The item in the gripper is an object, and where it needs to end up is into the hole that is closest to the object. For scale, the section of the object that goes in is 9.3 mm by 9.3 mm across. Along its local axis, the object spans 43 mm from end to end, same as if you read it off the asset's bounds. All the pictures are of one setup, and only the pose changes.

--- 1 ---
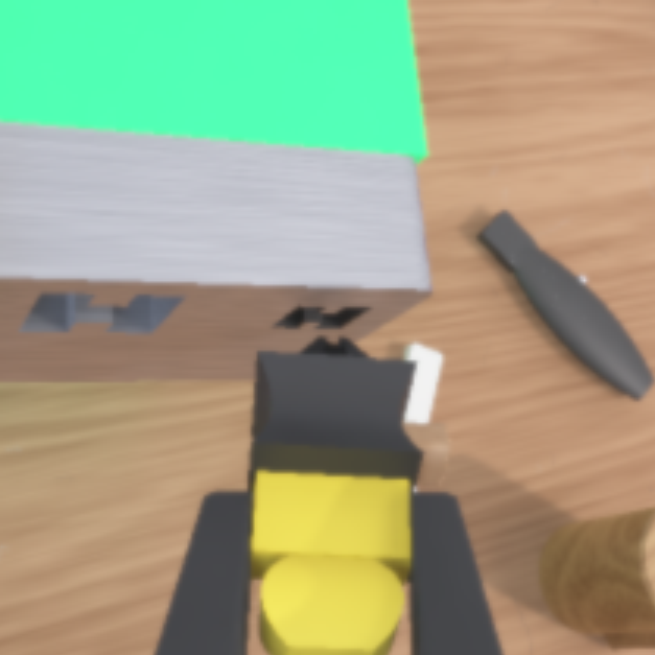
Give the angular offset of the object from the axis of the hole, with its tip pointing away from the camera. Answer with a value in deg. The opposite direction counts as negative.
+27.3

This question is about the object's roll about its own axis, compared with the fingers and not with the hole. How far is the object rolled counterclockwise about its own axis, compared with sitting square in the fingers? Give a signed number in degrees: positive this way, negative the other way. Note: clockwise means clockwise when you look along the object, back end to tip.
-5.0

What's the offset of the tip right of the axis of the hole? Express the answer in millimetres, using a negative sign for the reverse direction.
+1.2

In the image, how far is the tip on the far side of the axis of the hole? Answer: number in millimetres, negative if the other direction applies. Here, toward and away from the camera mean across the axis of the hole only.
+0.9

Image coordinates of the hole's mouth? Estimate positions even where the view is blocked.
(320, 318)

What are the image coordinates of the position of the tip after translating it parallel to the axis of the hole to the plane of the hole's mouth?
(329, 318)

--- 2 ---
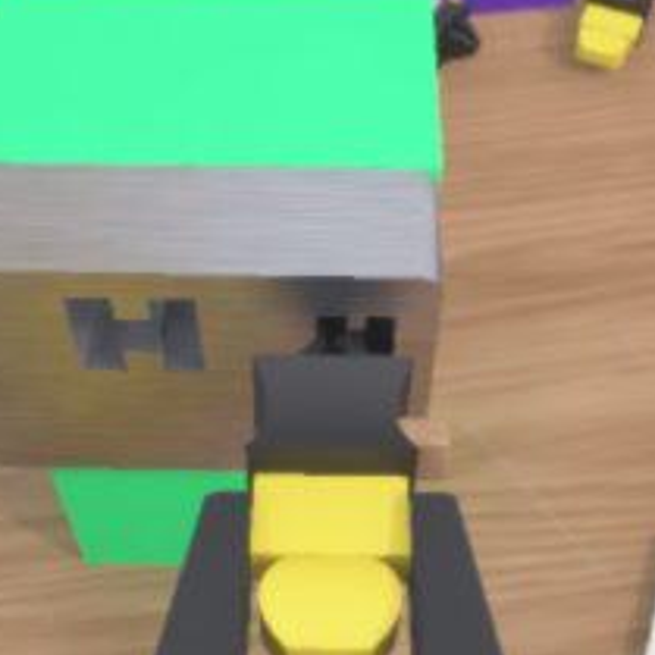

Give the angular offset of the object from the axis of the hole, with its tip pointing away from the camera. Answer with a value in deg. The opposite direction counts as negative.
+6.5

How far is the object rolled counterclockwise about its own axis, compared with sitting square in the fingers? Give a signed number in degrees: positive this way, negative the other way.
-1.1

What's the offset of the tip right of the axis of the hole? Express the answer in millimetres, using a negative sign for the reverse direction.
-3.2

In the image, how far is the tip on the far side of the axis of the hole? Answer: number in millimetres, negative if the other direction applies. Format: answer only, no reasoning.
-0.3

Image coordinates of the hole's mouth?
(355, 339)

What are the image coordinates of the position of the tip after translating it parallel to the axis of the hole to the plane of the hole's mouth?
(331, 338)

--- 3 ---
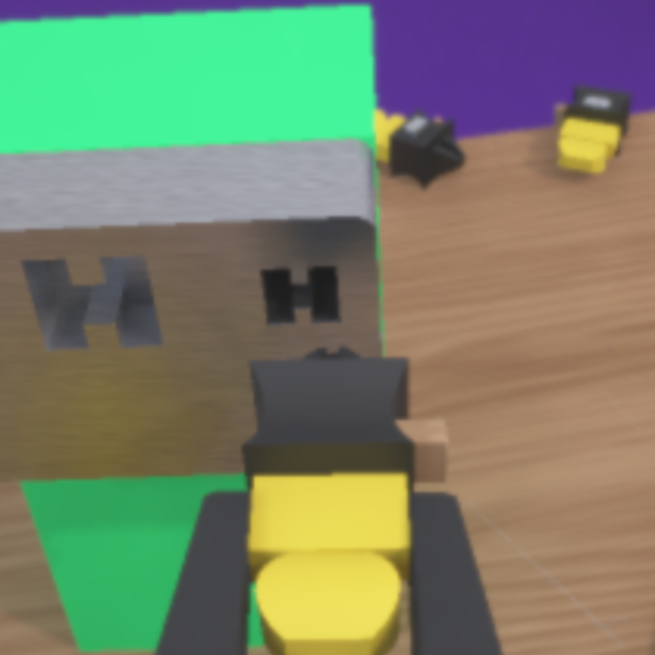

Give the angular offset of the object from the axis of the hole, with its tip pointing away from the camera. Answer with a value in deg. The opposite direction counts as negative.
-0.4

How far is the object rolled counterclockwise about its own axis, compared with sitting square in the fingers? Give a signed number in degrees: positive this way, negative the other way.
+2.6

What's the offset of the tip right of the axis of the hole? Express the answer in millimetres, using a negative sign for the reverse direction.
+4.6

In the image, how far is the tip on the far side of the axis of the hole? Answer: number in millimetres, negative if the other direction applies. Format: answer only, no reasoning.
+1.7

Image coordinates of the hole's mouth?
(301, 296)

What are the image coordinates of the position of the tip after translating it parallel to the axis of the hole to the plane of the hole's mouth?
(333, 306)

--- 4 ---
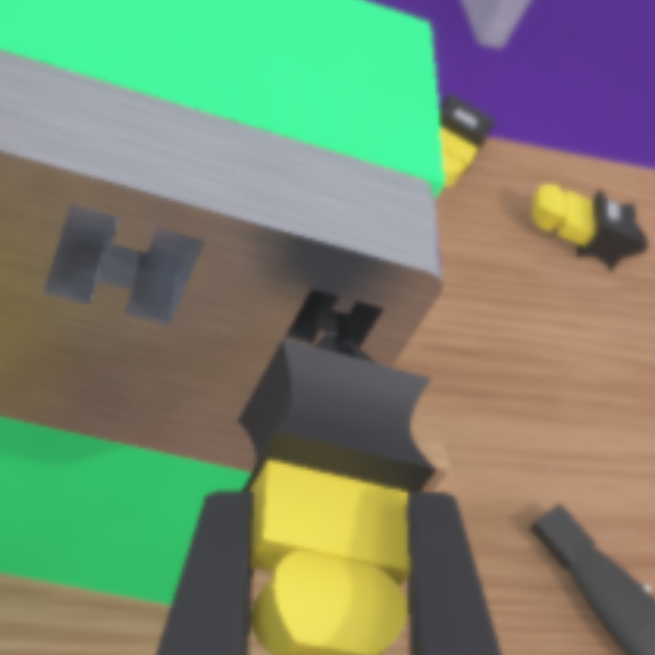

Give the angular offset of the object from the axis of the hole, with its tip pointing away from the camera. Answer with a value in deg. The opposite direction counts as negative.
-0.1

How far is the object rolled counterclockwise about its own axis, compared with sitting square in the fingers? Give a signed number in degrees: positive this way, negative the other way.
-21.0

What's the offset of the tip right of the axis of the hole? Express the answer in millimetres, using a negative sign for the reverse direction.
0.0

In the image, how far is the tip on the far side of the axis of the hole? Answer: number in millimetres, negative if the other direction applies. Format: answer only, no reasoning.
0.0

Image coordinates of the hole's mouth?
(333, 323)

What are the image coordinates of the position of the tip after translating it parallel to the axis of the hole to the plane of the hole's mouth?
(333, 323)

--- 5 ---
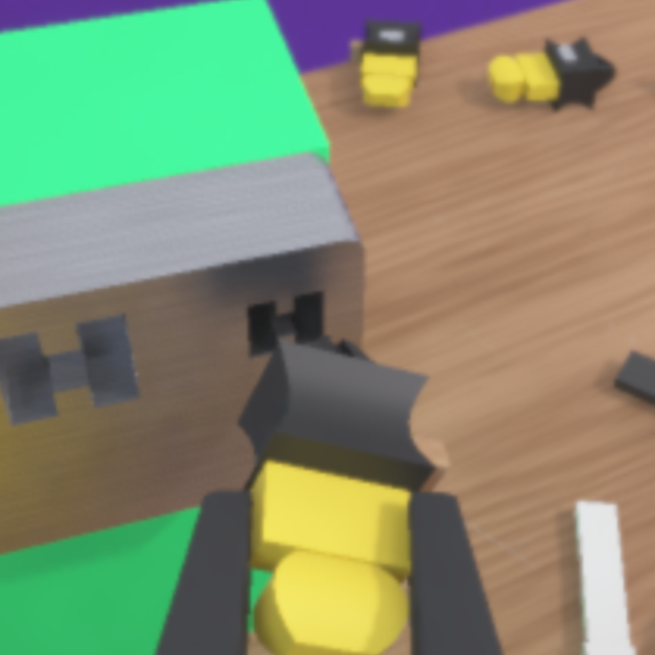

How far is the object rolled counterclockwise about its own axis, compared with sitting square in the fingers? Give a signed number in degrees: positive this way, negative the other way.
-19.9

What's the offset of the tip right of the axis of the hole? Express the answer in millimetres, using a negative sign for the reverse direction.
+4.8

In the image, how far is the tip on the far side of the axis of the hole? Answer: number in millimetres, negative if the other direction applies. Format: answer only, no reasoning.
+1.2

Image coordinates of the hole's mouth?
(286, 325)

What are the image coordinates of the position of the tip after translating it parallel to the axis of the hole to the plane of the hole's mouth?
(321, 318)
